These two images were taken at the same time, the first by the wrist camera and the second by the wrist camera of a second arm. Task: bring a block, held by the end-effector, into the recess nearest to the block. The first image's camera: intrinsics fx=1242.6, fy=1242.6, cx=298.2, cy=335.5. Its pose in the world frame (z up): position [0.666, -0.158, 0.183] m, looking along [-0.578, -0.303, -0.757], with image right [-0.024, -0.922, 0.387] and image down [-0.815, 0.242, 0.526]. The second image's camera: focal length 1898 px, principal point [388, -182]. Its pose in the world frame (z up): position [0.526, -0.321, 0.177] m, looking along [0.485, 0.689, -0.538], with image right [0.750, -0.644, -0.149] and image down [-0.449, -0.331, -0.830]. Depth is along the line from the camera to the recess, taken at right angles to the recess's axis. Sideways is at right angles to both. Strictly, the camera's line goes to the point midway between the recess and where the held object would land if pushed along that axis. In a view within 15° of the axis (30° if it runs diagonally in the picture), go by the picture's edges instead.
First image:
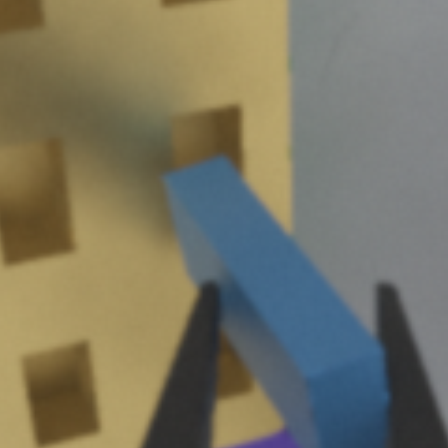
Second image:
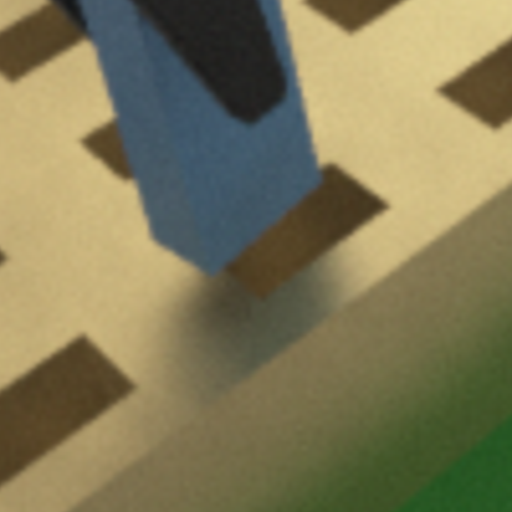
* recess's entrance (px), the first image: [209, 167]
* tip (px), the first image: [204, 215]
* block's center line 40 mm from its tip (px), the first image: [331, 389]
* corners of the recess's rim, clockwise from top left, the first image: [170, 116], [241, 102], [246, 214], [179, 229]
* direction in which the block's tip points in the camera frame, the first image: [-0.39, -0.53, 0.76]
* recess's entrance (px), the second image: [297, 228]
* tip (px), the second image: [238, 212]
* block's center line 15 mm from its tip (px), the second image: [207, 94]
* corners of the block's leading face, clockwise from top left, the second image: [153, 242], [263, 149], [322, 182], [211, 279]
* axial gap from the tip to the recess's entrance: 4.0 mm
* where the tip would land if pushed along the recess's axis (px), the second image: [246, 241]
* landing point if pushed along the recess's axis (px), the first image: [194, 201]
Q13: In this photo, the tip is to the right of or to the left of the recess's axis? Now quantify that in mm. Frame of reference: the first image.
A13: left, 4.3 mm
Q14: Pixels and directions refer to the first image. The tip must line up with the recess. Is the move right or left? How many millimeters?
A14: right, 4.3 mm
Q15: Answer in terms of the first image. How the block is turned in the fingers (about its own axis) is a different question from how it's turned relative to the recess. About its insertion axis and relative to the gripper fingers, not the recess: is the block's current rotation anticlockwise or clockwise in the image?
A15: anticlockwise
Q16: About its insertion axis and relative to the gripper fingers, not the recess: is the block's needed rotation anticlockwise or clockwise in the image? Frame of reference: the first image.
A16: clockwise
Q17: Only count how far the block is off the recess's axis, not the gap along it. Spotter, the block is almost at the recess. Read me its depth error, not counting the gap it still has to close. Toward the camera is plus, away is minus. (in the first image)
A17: -2.7 mm
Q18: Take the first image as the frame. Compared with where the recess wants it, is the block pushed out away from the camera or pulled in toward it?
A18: Pushed out
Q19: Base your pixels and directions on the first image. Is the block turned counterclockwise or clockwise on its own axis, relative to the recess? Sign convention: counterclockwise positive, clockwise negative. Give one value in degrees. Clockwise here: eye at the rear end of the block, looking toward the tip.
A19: 8
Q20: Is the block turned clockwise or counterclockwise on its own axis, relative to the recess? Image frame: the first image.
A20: counterclockwise
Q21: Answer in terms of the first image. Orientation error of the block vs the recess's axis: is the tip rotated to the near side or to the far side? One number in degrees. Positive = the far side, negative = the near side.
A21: 0
